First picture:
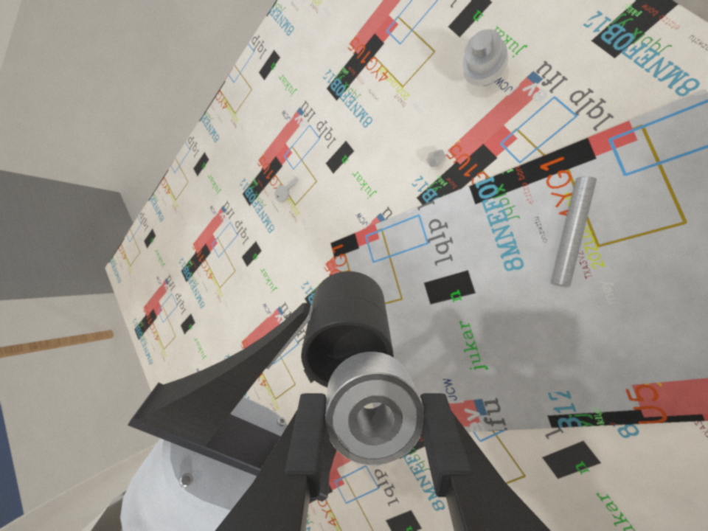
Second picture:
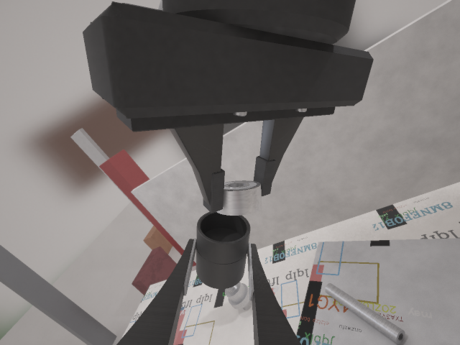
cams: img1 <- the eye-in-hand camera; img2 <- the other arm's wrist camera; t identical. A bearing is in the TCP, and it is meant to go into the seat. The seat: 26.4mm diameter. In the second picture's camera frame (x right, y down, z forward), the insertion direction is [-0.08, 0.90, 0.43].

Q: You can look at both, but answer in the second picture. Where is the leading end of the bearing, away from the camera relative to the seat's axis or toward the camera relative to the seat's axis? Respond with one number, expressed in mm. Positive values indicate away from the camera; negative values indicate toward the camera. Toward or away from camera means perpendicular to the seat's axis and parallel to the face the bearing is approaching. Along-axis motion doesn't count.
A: 2
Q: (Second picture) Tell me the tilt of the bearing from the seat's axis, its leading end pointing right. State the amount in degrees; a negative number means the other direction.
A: 9
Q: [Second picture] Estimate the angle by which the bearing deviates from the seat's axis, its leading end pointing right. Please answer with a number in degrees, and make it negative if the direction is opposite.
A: 9
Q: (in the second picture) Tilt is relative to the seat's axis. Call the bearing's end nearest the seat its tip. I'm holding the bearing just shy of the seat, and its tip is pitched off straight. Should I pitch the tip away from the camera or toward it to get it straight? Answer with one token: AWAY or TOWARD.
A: AWAY
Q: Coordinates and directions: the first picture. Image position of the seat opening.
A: x=347, y=359
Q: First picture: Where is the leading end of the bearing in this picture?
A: x=370, y=393
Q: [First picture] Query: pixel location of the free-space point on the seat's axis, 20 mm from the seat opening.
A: x=345, y=412
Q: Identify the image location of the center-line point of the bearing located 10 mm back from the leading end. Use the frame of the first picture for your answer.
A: x=374, y=413
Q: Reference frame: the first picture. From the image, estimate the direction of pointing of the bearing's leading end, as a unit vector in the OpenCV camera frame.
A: [-0.05, -0.12, 0.99]
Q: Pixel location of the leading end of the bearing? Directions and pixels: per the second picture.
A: x=238, y=207
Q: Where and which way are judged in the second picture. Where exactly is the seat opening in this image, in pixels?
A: x=223, y=224
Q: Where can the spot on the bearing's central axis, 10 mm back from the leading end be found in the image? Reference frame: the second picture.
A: x=237, y=190
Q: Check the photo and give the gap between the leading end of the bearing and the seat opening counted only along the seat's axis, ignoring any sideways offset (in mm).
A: 11
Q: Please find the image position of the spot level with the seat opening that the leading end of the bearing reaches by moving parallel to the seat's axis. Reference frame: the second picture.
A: x=236, y=223
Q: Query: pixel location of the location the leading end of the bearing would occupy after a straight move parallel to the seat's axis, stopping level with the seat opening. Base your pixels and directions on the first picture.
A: x=368, y=365
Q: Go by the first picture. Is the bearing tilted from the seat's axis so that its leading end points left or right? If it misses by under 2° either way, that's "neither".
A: left
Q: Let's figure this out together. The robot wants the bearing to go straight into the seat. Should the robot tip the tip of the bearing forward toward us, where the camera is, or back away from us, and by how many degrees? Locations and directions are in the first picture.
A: Forward toward us, 19 degrees.
